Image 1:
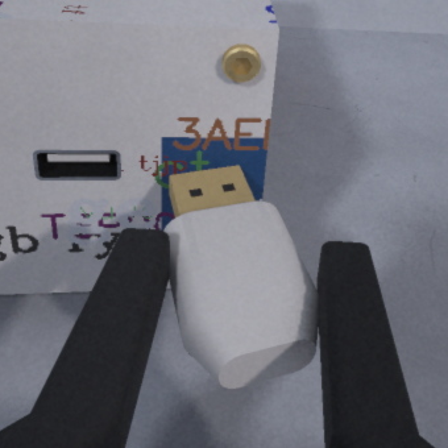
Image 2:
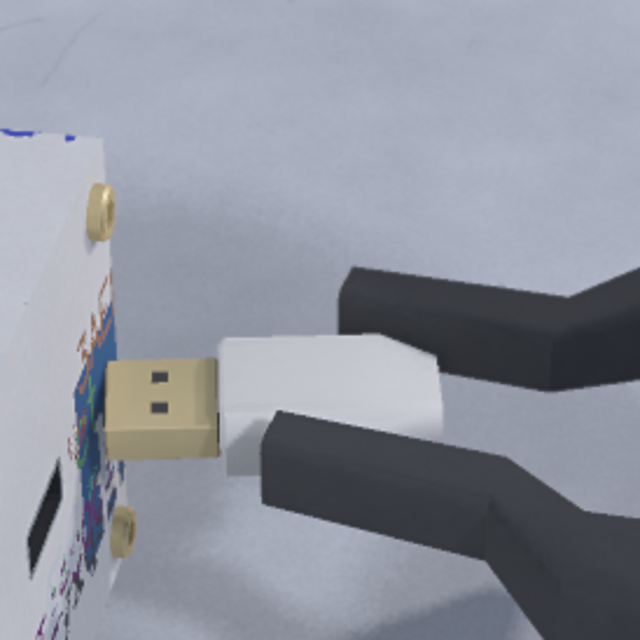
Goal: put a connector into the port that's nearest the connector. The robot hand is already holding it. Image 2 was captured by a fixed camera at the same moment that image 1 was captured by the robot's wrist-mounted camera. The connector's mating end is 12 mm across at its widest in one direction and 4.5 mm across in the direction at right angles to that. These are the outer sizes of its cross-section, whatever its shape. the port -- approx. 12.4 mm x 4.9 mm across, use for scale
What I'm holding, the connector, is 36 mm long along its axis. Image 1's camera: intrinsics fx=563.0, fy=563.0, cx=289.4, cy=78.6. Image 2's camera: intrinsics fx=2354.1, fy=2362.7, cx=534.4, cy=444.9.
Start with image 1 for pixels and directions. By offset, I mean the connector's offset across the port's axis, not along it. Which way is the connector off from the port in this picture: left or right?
right
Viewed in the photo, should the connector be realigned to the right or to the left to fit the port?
Left
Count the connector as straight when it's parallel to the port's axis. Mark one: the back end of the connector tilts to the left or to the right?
right
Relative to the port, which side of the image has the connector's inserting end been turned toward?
Left
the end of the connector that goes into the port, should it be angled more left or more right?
right
